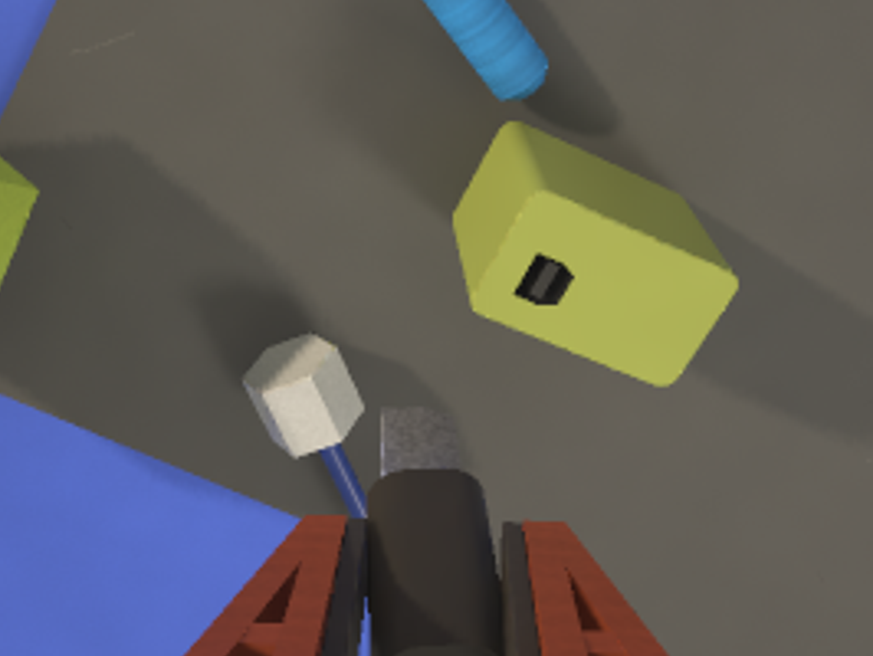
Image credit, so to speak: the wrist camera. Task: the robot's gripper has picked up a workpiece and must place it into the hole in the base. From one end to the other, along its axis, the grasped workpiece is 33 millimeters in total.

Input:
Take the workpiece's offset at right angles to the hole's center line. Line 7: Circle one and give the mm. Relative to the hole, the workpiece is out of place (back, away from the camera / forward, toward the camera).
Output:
Forward, toward the camera, 22.8 mm
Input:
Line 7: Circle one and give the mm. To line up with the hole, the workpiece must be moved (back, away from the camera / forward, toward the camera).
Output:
Back, away from the camera, 22.8 mm
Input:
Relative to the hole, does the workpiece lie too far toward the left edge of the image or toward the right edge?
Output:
It lies too far toward the left edge.
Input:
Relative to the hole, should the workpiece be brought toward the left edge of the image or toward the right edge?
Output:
It should be brought toward the right edge.
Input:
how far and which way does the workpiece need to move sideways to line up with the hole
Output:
20.2 mm right
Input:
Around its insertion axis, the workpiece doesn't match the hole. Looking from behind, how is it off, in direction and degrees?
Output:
Counter-clockwise by 25°
